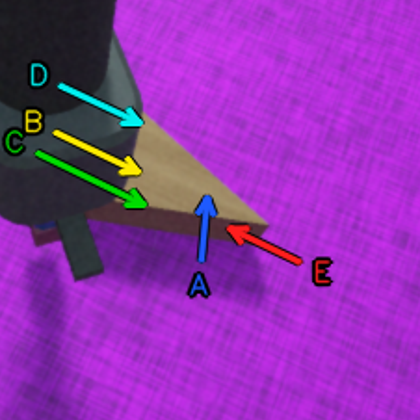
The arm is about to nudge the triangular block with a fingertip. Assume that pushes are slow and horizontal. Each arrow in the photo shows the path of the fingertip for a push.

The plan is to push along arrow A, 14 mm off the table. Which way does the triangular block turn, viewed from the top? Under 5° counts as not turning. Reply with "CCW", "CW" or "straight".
CCW
